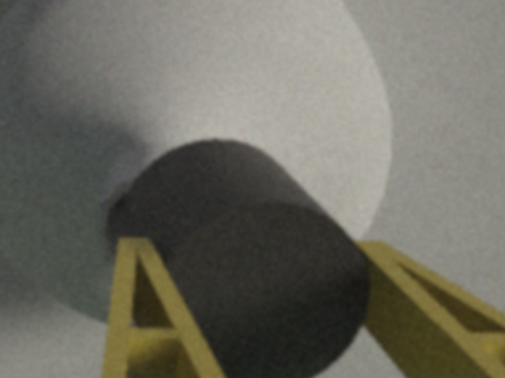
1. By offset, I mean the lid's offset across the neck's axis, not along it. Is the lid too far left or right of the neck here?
right

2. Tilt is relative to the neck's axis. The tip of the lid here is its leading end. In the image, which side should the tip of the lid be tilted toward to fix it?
Right

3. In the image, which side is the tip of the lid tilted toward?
Left

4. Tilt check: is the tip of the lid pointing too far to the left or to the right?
left

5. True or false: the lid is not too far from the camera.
True
